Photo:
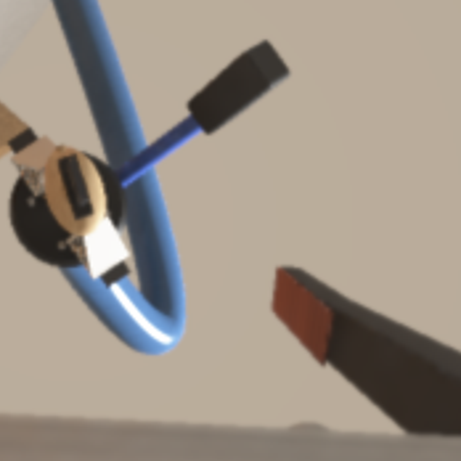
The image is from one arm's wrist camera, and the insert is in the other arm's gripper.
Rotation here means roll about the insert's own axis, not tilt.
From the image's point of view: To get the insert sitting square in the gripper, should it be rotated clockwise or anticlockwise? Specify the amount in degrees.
17 deg anticlockwise
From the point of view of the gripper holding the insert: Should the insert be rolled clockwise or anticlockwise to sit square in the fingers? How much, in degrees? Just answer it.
17 deg clockwise
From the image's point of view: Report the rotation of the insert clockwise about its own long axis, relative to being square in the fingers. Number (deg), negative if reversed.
+17
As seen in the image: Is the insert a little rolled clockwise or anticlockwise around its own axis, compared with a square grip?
Clockwise
